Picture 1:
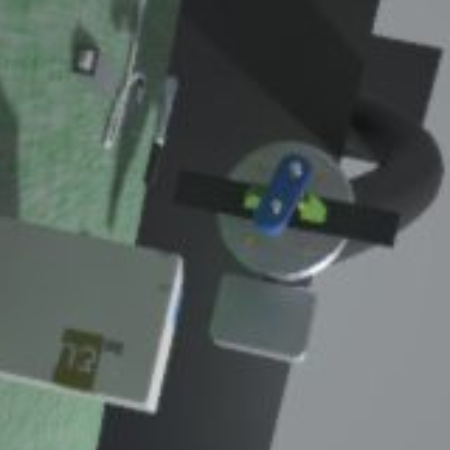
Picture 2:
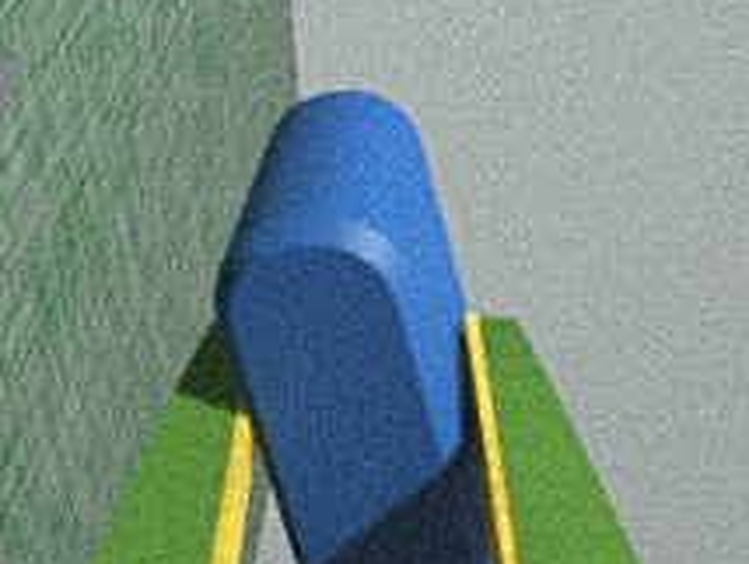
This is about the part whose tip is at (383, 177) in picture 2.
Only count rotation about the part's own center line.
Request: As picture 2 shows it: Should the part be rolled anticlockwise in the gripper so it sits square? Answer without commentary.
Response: no
